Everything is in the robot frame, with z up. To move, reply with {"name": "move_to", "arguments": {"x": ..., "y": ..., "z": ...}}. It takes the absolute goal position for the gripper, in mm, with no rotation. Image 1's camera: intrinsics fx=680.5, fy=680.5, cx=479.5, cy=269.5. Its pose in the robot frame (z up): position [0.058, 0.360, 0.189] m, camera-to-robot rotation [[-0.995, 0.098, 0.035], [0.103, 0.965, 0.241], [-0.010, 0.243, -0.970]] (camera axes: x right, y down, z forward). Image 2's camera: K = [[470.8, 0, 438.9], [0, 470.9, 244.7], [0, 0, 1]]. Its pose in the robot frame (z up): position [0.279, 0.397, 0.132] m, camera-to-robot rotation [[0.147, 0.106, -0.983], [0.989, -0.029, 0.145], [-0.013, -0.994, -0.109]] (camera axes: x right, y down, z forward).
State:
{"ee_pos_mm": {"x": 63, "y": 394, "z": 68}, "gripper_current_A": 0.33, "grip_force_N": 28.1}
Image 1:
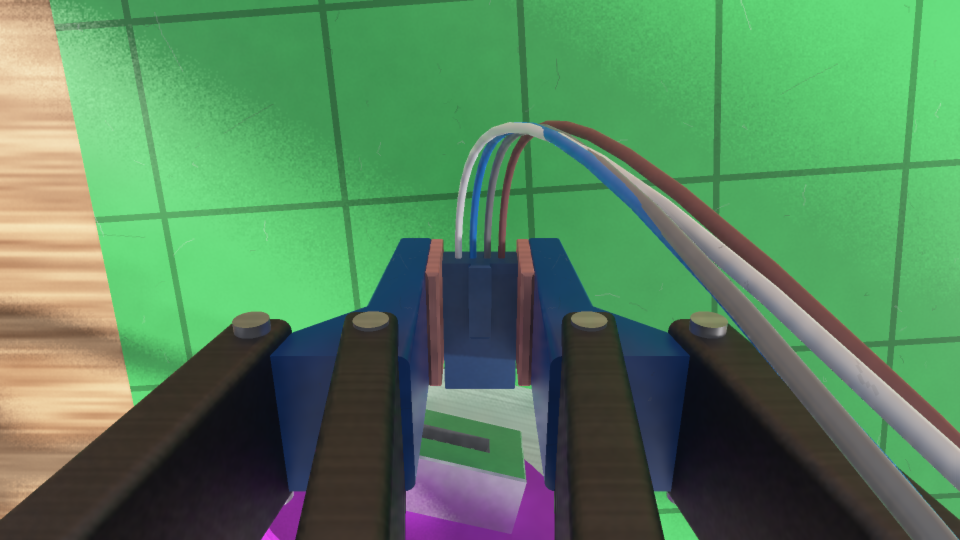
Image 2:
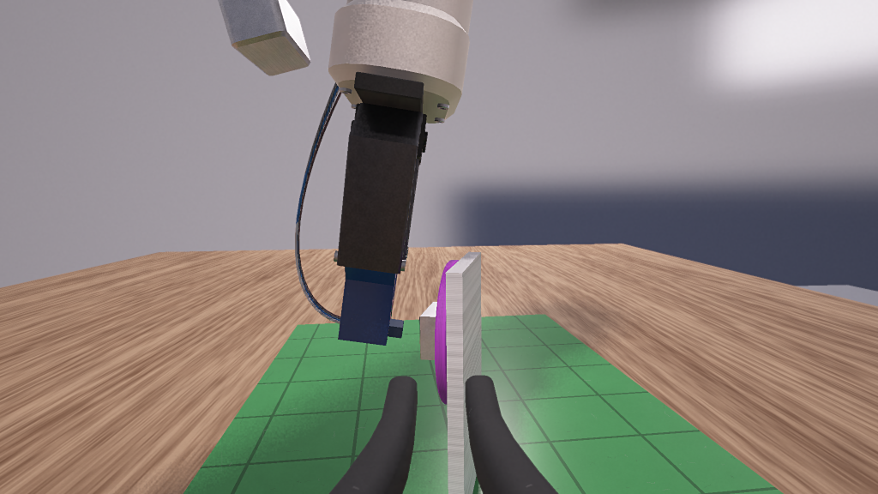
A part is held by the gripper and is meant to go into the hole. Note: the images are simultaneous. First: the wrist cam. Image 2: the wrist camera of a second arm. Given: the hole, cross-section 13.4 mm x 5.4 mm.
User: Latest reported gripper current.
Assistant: 0.33 A

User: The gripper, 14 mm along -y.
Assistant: {"name": "move_to", "arguments": {"x": 63, "y": 380, "z": 68}}
